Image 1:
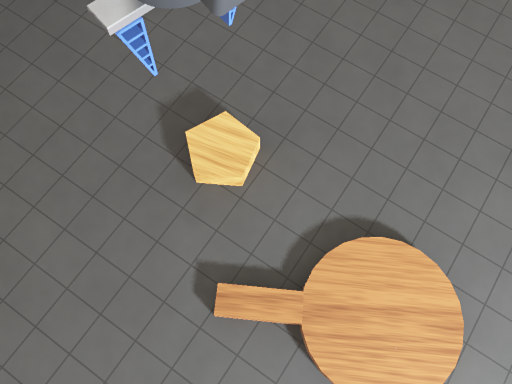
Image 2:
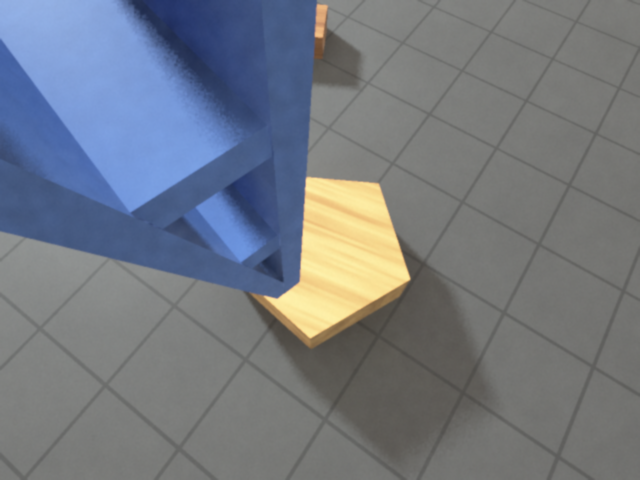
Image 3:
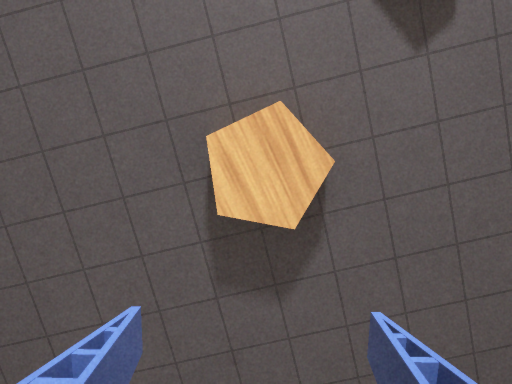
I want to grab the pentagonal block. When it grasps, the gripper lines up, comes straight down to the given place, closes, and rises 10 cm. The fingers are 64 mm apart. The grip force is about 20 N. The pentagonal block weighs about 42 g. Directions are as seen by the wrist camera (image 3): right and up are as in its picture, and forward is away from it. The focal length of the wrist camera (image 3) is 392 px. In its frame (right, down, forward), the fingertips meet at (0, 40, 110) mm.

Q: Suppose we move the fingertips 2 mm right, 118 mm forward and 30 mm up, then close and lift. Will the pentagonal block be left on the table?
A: No.
